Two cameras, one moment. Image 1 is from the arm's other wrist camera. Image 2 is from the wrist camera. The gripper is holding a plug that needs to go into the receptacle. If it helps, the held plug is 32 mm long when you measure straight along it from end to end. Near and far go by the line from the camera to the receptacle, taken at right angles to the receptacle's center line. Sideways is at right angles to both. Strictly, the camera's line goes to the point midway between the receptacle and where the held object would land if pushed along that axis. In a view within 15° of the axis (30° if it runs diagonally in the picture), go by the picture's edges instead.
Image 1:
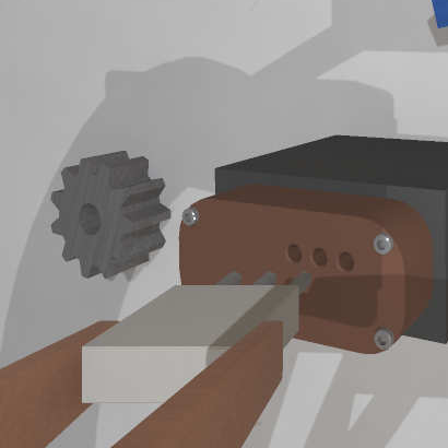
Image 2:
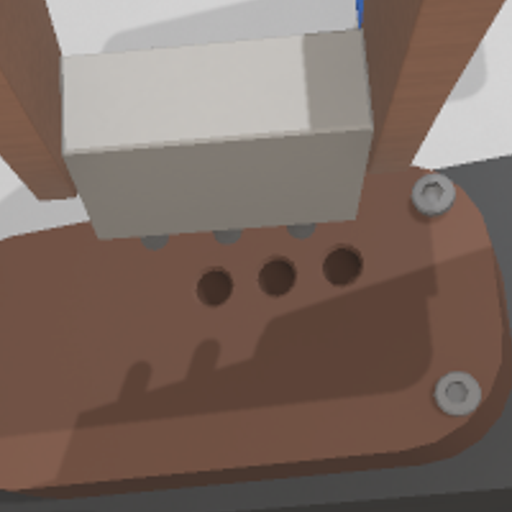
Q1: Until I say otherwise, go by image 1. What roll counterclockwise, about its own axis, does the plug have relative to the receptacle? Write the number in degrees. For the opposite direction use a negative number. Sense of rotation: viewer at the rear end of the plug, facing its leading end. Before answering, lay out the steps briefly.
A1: Across its leading end, its midline runs from x=270, y=272 to x=270, y=284
Matched to the receptacle, that would run from x=270, y=272 to x=270, y=284
So it's rolled about 0°
=> 0
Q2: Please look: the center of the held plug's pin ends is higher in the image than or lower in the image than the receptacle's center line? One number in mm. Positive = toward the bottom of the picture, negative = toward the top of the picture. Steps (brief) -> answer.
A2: Leading end at x=270, y=278, receptacle at x=318, y=258
Gap along the axis ≈ 14.1 mm
Pushed straight in, it lands at x=315, y=251
Its miss has a component of 7.2 px toward the top of the picture
Scale that way ≈ 3.95 px/mm
Offset = 7.2 / 3.95 = 1.8 mm
=> -1.8
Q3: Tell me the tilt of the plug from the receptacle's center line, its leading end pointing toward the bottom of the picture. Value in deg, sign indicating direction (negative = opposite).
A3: -8
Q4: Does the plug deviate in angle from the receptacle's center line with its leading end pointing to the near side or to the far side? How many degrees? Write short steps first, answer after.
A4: If it were straight, the plug would be seen about 51° from end-on
It's seen about 37° from end-on
Its rear end leans 51 - 37 = 14° to the near side, so its leading end points to the far side
=> far side, 14°
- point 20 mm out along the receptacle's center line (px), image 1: x=251, y=299
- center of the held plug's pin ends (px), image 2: x=227, y=231
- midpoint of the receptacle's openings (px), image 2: x=274, y=276
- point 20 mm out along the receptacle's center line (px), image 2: x=219, y=225
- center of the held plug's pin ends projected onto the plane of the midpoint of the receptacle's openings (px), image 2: x=265, y=266
